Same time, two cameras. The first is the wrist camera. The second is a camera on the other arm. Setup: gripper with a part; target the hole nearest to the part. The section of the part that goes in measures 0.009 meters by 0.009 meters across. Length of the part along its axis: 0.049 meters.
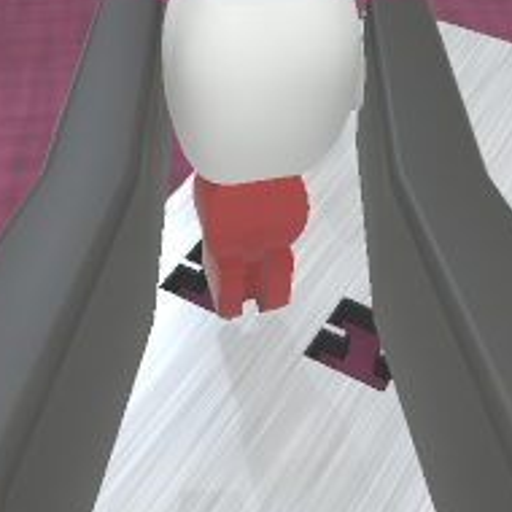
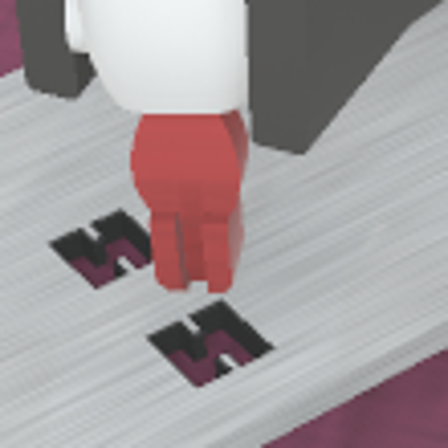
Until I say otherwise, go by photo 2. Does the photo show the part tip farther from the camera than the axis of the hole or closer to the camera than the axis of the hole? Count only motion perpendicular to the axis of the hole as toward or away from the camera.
farther

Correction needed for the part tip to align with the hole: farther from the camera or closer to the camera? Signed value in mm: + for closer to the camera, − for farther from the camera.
7.5

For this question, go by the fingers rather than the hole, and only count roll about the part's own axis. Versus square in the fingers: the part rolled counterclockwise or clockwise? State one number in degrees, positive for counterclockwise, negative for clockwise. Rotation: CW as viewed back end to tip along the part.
15.2

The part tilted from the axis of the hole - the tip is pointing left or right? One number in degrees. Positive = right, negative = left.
1.8

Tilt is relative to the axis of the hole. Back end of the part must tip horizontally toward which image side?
Right

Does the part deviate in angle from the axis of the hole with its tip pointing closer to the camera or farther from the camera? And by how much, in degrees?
3.6° closer

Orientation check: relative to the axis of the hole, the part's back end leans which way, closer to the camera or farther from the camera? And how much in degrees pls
3.6° farther

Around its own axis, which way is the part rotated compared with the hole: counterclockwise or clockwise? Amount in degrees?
44.1° clockwise

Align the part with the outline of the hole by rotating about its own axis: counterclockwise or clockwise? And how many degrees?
44.1° counterclockwise
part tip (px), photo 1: [243, 293]
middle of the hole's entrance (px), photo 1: [216, 276]
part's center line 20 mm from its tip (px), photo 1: [251, 181]
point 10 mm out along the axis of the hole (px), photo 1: [214, 222]
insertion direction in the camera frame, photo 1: [0.00, 0.77, 0.64]
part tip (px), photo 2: [202, 275]
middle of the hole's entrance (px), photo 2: [209, 342]
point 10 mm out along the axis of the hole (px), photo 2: [205, 277]
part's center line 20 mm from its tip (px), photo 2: [187, 130]
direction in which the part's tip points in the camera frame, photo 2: [0.06, 0.73, 0.68]
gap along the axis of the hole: 3.9 mm
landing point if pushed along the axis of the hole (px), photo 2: [203, 300]
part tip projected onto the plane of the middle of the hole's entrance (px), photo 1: [244, 314]
